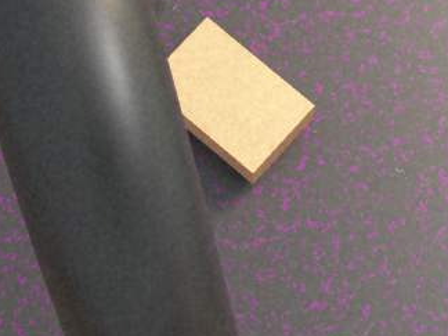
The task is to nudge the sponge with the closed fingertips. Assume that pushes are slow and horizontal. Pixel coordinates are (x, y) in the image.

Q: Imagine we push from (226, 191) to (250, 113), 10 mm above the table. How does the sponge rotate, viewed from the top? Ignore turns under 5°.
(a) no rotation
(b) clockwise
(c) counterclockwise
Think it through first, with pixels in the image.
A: In the image, it goes mostly up.
The center of mass is at (230, 100).
The push's line passes right of the center of mass.
Pushing up, right of the center of mass, turns it counterclockwise.
Answer: c
